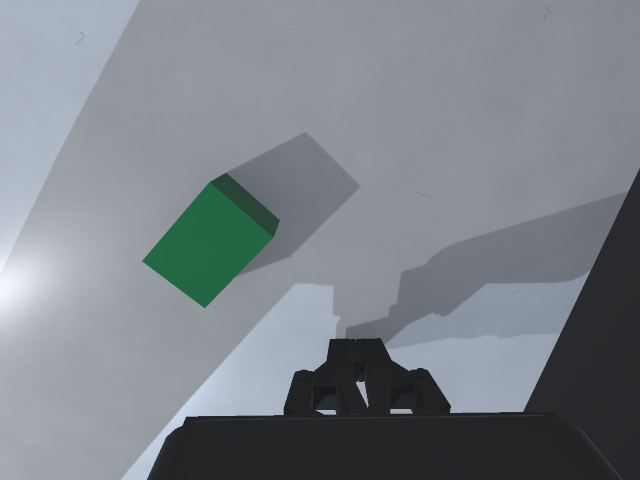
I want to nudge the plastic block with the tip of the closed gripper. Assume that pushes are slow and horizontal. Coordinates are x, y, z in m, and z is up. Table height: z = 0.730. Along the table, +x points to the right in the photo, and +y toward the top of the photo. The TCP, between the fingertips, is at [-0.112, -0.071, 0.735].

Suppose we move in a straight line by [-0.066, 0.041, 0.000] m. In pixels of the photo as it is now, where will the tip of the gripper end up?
[200, 268]

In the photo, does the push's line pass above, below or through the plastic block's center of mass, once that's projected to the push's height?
Below it

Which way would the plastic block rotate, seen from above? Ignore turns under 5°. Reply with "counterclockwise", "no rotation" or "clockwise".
clockwise

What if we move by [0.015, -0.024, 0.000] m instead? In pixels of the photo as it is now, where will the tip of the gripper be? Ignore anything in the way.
[384, 389]
